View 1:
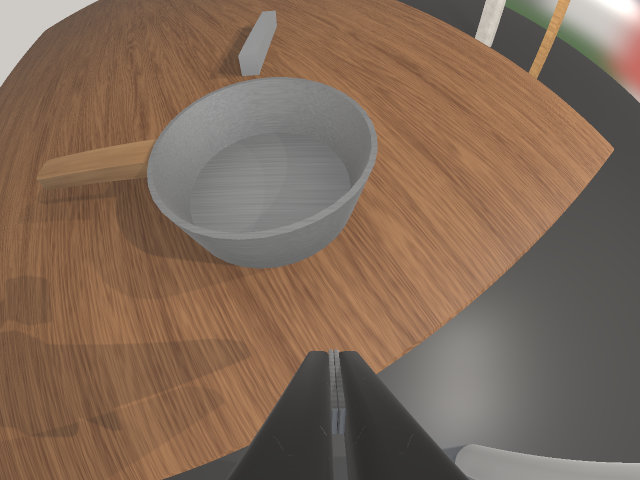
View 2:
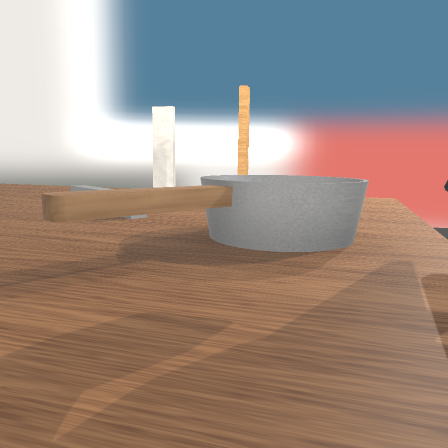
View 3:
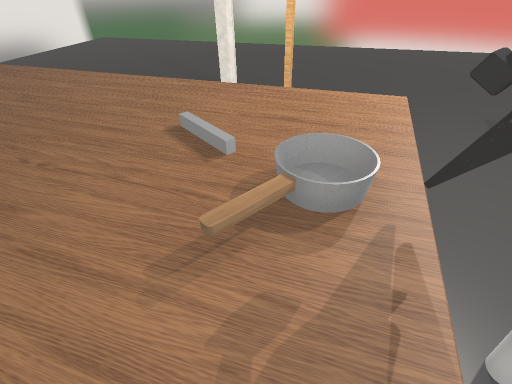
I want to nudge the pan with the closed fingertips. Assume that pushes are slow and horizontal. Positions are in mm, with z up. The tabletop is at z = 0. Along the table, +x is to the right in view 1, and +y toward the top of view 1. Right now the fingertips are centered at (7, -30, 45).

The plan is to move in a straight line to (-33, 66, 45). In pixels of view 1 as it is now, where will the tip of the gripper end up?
(255, 171)

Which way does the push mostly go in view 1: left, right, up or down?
up

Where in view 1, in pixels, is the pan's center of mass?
(250, 172)

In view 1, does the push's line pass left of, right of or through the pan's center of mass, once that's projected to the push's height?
Through it

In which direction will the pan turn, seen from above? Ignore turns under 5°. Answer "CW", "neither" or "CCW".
neither
